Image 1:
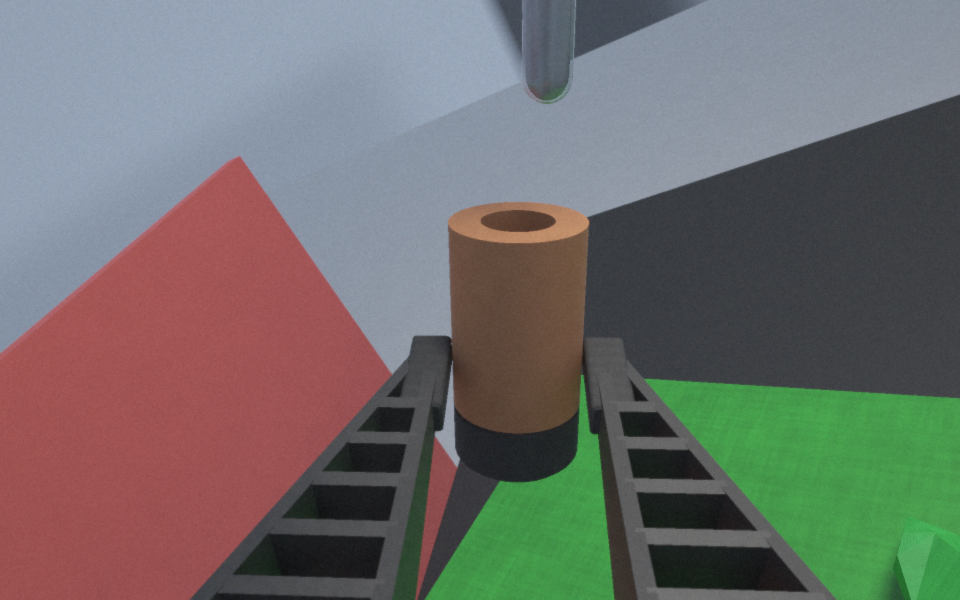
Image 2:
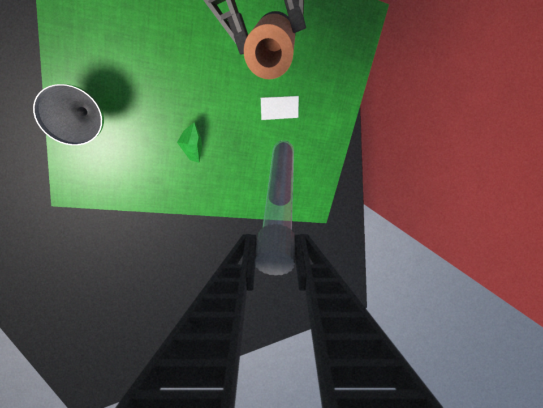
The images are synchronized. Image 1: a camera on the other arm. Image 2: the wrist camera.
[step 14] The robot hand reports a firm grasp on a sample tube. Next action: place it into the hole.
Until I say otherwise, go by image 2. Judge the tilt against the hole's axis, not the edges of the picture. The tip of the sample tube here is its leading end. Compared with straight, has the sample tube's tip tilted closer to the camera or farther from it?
Closer to the camera.
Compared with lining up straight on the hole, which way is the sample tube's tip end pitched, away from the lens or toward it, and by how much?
Toward the lens, 2.1°
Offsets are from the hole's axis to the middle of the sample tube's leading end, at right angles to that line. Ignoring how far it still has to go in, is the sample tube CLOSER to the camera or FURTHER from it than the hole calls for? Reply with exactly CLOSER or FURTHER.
FURTHER
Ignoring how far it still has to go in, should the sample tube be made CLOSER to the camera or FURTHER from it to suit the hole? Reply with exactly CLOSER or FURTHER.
CLOSER
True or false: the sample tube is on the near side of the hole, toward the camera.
False
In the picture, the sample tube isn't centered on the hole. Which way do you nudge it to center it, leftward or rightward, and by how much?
Leftward, 19 mm
